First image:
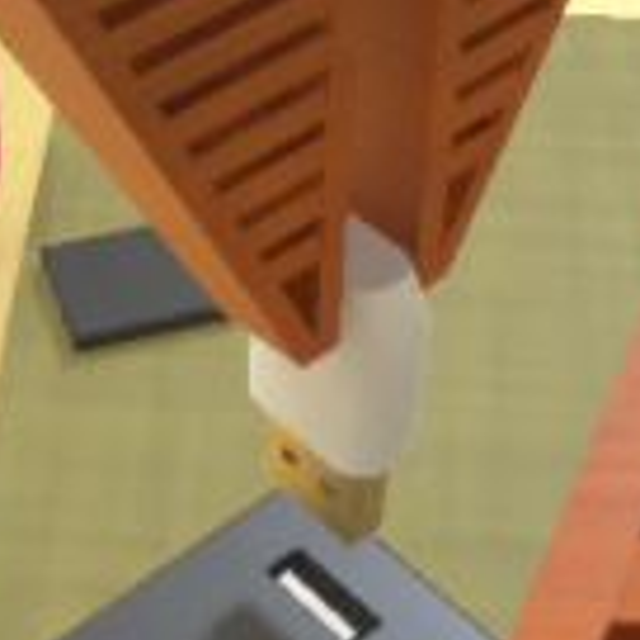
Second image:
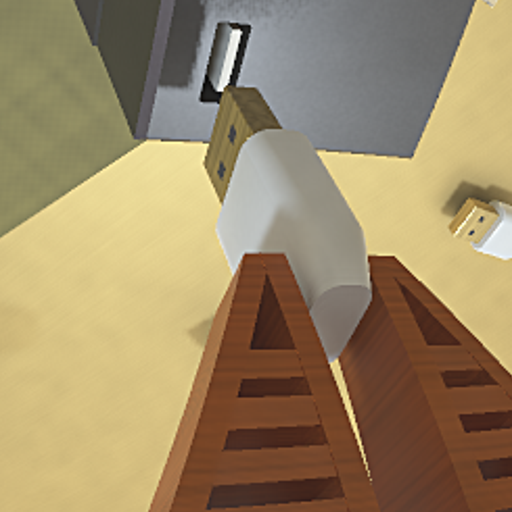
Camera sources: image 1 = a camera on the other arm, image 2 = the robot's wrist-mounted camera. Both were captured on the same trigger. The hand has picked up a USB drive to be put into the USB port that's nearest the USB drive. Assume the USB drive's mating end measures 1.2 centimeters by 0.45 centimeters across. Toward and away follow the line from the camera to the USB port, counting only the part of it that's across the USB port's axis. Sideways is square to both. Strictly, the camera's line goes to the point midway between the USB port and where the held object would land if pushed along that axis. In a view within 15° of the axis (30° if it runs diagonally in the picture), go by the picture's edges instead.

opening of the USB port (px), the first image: (323, 596)
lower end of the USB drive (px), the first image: (321, 499)
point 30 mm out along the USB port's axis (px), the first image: (344, 388)
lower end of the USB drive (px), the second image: (229, 126)
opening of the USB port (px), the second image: (224, 64)
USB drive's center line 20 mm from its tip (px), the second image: (284, 234)
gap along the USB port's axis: 10.2 mm
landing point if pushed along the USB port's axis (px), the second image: (205, 84)
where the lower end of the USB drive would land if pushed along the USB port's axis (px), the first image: (315, 565)
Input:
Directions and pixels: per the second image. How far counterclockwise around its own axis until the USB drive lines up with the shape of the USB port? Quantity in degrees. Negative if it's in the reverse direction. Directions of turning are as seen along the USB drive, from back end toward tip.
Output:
0
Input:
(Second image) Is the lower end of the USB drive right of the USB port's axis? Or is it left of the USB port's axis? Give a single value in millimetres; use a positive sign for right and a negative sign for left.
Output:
-3.6
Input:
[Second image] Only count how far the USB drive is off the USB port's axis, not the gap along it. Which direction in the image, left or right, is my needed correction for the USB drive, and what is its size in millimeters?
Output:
Right, 3.6 mm
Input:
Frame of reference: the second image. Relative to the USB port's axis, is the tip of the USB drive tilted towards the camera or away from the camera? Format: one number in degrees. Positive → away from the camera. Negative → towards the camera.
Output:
0
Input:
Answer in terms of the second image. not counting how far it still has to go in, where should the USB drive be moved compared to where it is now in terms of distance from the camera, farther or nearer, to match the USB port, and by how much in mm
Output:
nearer, 1.2 mm
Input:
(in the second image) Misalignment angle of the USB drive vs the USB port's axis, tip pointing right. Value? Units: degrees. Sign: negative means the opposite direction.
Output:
0
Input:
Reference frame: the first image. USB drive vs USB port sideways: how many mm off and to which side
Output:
1.1 mm, left
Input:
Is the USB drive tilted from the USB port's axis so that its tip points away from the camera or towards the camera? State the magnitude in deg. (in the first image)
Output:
0 degrees
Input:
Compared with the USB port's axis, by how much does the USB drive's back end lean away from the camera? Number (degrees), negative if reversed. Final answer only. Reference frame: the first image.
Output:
0
